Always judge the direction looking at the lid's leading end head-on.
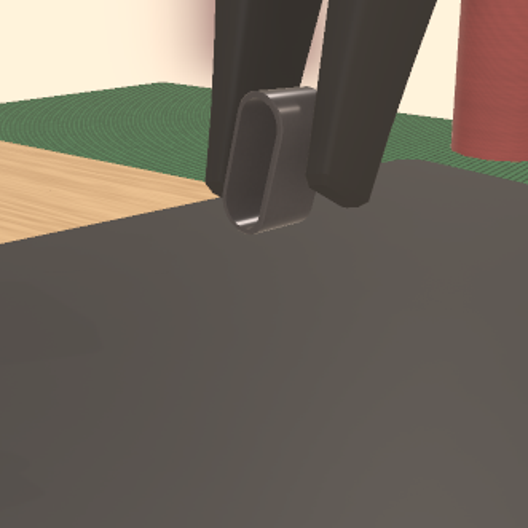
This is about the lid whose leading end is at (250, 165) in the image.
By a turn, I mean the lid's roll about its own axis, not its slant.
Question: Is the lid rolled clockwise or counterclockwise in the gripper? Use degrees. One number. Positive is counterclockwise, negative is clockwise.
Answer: -30

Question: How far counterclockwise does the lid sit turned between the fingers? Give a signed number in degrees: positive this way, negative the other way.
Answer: -30
